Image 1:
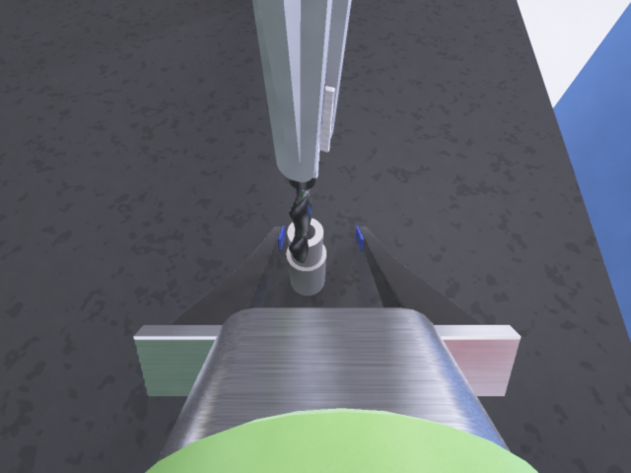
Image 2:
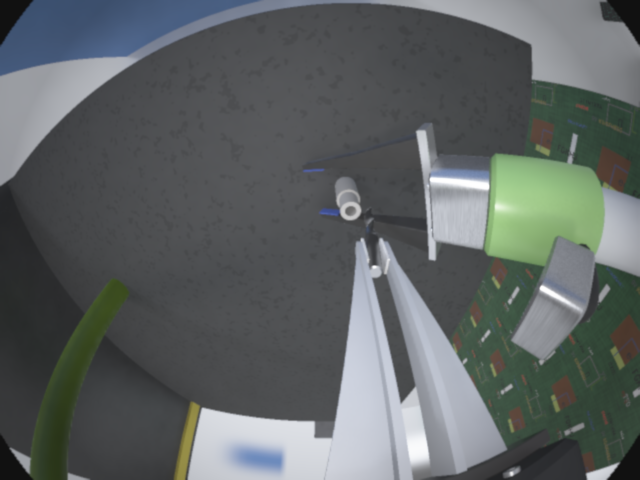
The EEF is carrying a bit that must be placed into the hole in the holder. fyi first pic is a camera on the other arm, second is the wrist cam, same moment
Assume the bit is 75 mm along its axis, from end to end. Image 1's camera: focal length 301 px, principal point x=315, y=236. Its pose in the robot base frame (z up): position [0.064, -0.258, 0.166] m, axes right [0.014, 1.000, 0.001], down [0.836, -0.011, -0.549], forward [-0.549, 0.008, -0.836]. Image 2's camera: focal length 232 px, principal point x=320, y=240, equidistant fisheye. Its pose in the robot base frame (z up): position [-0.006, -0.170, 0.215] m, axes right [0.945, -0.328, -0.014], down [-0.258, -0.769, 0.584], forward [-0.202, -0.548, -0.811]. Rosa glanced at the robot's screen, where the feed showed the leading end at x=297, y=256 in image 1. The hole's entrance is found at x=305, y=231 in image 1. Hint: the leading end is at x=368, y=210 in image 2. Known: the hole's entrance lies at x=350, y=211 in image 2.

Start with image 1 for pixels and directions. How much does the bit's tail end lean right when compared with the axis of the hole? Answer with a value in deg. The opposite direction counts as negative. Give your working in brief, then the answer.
Leading end at x=297, y=256
30 mm back along its center line: x=300, y=207
If it were straight, that would be at x=293, y=213
The difference has a component of 7.6 px right
At about 2.87 px/mm, that's 7.6 / 2.87 = 2.6 mm
Its tail end leans asin(2.6 / 30) = 5° that way, so its leading end points left
Answer: 5

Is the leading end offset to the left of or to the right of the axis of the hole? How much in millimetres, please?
4.1 mm left

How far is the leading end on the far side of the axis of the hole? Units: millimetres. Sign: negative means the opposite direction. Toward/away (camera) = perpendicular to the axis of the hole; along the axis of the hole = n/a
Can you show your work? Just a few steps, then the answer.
Image 1: leading end at x=297, y=256, hole at x=305, y=231
Image 2: leading end at x=368, y=210, hole at x=350, y=211
Let g be the gap along the axis, d the offset away from image 1's camera, and s the offset to the right in image 1
s ≈ -4.1 mm
In image 1 it looks -10.5 mm out along the axis: 0.56 g + 0.83 d + 0.02 s = -10.5
In image 2 it looks 14.4 mm across the axis (right is positive): -0.99 d - 0.16 s = 14.4
Solving: g = 2.0 mm, d = -13.9 mm
Answer: -13.9

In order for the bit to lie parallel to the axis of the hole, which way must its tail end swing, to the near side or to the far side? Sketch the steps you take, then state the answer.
If it were straight, the bit would be seen about 30° from end-on
It's seen about 35° from end-on
Its tail end leans 35 - 30 = 5° to the far side, so its leading end points to the near side
Answer: Near side
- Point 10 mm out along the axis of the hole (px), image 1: x=304, y=218
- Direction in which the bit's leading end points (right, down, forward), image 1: [-0.08, 0.63, 0.78]
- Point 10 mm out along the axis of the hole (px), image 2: x=351, y=217
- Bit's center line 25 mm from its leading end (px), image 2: x=370, y=226
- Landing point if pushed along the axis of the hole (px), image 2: x=368, y=209
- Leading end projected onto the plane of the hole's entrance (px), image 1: x=298, y=258

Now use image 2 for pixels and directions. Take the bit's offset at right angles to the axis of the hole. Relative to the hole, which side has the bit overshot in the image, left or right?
Right
